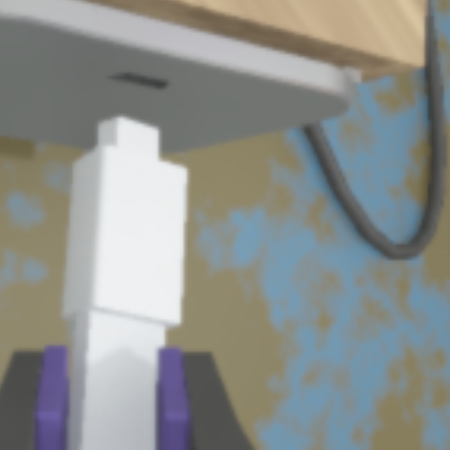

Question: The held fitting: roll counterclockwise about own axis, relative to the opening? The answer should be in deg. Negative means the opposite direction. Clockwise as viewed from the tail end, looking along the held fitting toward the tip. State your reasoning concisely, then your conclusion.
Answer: Across its tip, its midline runs from [105, 118] to [158, 135]
Matched to the opening, that would run from [106, 118] to [158, 135]
So it's rolled about 1° counterclockwise
Answer: 1
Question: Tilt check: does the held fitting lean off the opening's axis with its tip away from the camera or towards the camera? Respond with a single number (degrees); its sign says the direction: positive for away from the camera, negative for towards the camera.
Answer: 12
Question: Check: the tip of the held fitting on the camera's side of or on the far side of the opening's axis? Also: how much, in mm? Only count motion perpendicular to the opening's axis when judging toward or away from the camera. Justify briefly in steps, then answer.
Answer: Tip at [132, 126], opening at [141, 80]
Gap along the axis ≈ 6.3 mm
Pushed straight in, it lands at [135, 71]
Its miss has a component of 8.3 px towards the camera
Scale that way ≈ 2.29 px/mm
Offset = 8.3 / 2.29 = 3.6 mm
Answer: 3.6 mm to the camera's side
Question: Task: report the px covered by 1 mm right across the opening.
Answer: 8.6
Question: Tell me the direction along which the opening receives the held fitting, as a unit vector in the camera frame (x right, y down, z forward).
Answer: [0.05, -1.00, 0.06]
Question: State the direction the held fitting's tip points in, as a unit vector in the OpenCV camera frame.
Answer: [0.06, -0.96, 0.28]
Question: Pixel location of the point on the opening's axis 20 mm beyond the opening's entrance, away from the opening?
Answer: [133, 252]
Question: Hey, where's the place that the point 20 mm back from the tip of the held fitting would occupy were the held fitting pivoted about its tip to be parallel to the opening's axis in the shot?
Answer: [123, 305]
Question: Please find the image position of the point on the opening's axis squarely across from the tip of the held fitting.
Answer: [139, 133]
